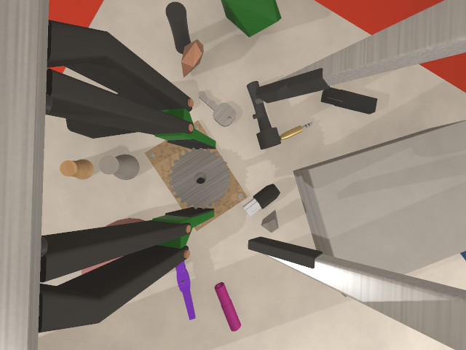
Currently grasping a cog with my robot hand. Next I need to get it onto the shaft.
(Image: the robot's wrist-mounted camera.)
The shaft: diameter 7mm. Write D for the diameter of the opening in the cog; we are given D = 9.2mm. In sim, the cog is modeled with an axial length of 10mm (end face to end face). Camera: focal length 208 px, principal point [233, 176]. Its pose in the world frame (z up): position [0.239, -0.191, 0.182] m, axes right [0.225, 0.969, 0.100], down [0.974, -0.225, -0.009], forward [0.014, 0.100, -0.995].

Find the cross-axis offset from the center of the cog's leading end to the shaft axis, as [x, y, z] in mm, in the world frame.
[3.0, -0.6, 0.0]
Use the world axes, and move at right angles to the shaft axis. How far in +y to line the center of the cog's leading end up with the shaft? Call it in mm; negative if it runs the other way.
-1
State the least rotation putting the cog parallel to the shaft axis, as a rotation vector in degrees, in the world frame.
[3, 0, 0]
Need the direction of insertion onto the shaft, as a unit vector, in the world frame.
[0.00, 0.00, -1.00]
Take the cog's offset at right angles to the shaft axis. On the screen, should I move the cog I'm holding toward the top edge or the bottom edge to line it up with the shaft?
bottom
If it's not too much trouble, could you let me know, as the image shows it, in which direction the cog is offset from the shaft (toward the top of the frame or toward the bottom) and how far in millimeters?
Toward the top of the frame, 3 mm
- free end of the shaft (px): [200, 181]
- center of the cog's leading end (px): [200, 178]
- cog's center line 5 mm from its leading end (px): [200, 178]
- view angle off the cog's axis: 0°
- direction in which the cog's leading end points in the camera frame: [-0.15, 0.01, 0.99]
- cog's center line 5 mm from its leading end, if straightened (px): [200, 178]
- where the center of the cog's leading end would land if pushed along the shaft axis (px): [200, 178]
